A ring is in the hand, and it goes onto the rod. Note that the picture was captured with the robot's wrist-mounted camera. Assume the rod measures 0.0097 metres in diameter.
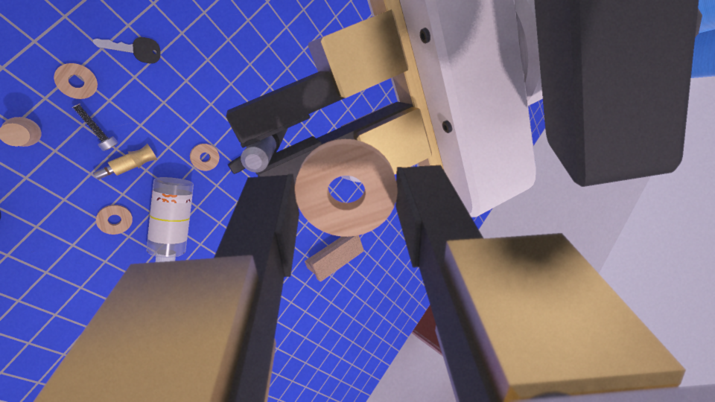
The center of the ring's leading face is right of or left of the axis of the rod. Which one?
right
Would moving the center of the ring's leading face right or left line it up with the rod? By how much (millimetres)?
left, 31 mm
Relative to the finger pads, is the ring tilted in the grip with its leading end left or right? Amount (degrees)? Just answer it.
right, 2 degrees
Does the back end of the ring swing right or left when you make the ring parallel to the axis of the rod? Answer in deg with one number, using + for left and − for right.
-2
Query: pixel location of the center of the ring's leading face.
(346, 186)
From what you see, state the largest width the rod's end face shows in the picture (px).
17 px
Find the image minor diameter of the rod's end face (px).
15 px
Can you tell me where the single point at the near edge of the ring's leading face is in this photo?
(361, 141)
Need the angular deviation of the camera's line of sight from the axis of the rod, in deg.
24 degrees
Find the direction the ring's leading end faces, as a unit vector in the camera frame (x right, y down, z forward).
[-0.02, -0.45, 0.89]
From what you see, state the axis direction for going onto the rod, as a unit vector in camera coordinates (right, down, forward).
[-0.06, -0.45, 0.89]
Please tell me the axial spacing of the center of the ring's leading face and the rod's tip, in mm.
22 mm
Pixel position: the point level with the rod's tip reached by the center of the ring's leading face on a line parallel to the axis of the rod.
(344, 161)
